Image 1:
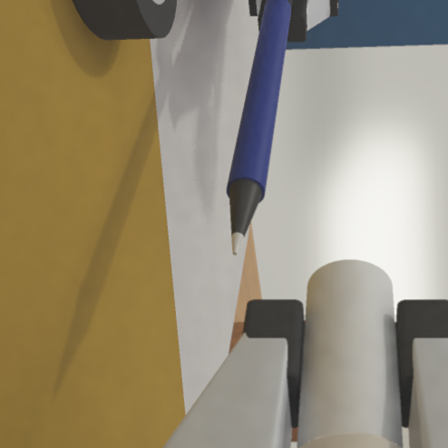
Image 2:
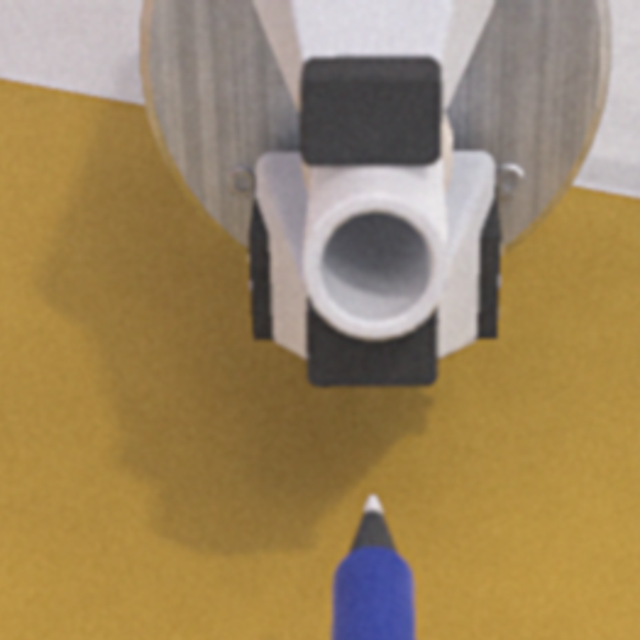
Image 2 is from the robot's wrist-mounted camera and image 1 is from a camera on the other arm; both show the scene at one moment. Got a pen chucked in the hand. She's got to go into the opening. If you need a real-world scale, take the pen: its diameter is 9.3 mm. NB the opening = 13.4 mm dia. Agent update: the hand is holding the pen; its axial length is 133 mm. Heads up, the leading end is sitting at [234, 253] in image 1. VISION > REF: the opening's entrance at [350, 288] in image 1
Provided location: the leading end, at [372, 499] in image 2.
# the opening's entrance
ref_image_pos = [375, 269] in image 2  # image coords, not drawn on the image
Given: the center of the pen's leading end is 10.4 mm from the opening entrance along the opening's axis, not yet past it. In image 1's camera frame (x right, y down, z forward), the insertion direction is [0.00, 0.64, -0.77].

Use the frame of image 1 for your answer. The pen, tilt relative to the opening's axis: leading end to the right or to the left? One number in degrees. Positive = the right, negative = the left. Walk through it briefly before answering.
Leading end at [234, 253]
50 mm back along its center line: [257, 122]
If it were straight, that would be at [258, 123]
The difference has a component of 0.3 px to the left
At about 3.7 px/mm, that's 0.3 / 3.7 = 0.1 mm
Its back end leans asin(0.1 / 50) = 0° that way
=> 0

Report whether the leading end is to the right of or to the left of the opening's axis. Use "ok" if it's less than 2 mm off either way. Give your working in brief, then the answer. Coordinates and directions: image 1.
Leading end at [234, 253], opening at [350, 288]
Gap along the axis ≈ 10.4 mm
Pushed straight in, it lands at [228, 289]
Its miss has a component of 121.1 px to the left
Scale that way ≈ 4.88 px/mm
Offset = 121.1 / 4.88 = 24.8 mm
=> left

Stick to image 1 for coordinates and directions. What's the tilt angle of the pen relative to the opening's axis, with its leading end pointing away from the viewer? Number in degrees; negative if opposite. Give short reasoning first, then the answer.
Leading end at [234, 253]
50 mm back along its center line: [257, 122]
If it were straight, that would be at [258, 123]
The difference has a component of 1.3 px toward the viewer
At about 3.04 px/mm, that's 1.3 / 3.04 = 0.4 mm
Its back end leans asin(0.4 / 50) = 0° that way
=> 0

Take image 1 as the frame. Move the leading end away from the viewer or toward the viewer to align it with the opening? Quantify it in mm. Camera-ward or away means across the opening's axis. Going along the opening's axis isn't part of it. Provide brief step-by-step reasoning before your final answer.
Image 1: leading end at [234, 253], opening at [350, 288]
Image 2: leading end at [372, 499], opening at [375, 269]
Let g be the gap along the axis, d the offset away from image 1's camera, and s the offset to the right in image 1
s ≈ -24.8 mm
In image 1 it looks 7.4 mm out along the axis: 0.74 g - 0.67 d - 0.08 s = 7.4
In image 2 it looks 0.0 mm across the axis (right is positive): -0.99 d - 0.13 s = 0.0
Solving: g = 10.3 mm, d = 3.3 mm
=> 3.3 mm toward
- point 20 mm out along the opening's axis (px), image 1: [350, 222]
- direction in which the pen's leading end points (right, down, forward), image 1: [0.00, 0.65, -0.76]
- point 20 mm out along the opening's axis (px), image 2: [374, 334]
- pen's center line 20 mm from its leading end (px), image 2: [373, 579]
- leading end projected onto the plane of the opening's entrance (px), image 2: [373, 461]
